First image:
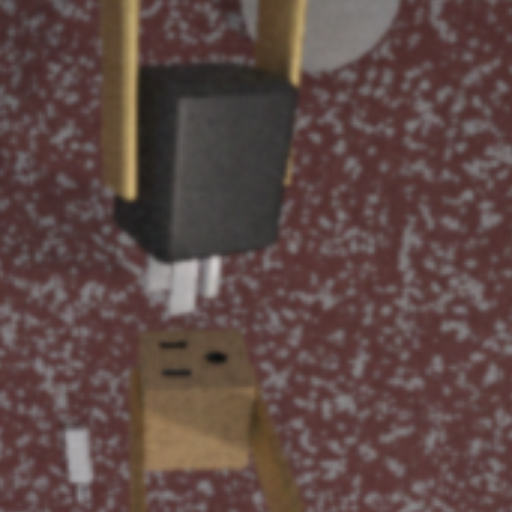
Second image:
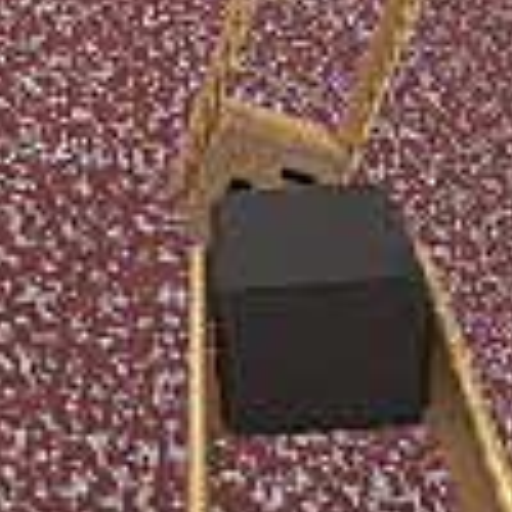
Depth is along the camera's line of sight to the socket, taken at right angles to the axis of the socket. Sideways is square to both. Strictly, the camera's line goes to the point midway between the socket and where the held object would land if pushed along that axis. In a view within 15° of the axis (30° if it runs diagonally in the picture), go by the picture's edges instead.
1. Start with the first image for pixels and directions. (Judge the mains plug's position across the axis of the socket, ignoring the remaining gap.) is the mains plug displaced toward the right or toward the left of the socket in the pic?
toward the left
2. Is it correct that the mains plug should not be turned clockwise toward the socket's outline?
No
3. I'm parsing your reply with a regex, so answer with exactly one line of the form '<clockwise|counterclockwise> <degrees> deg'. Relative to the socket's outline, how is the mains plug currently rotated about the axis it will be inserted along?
counterclockwise 22 deg
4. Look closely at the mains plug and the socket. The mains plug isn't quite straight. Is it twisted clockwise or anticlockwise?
anticlockwise
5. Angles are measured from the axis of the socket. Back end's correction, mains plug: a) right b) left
b
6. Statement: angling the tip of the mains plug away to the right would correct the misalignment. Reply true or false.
true
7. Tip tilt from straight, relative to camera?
4° toward the camera.
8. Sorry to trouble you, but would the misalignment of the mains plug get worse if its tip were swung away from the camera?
No
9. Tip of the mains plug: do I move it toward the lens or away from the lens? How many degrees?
Away from the lens, 4°
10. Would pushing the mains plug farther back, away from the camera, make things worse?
No
